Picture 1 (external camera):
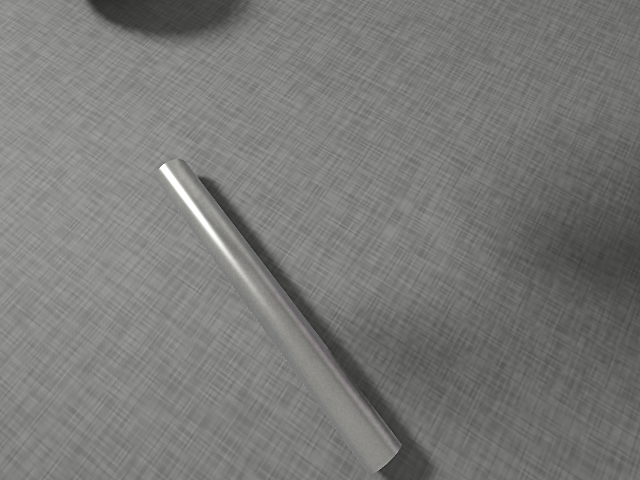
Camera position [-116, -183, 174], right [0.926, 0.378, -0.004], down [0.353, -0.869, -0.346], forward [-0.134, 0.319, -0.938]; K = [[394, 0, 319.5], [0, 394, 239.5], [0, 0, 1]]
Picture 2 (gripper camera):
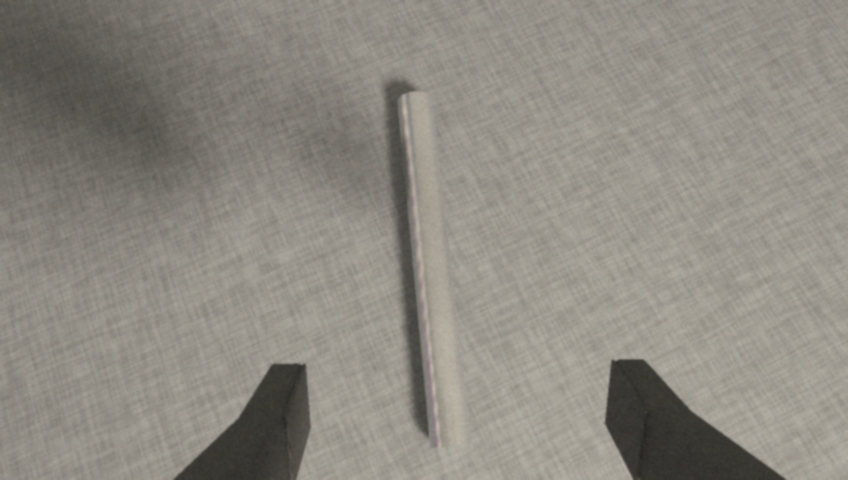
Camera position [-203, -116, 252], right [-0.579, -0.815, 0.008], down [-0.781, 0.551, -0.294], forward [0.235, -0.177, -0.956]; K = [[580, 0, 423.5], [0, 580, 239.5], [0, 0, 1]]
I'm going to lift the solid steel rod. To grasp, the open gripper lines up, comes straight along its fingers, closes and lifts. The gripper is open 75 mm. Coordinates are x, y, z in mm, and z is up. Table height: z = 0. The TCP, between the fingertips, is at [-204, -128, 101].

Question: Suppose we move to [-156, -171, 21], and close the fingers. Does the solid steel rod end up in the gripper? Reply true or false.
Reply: false

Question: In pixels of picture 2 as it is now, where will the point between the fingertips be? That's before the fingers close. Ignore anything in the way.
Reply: [459, 240]

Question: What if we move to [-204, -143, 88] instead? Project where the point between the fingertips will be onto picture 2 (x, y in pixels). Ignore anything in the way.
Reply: [498, 364]
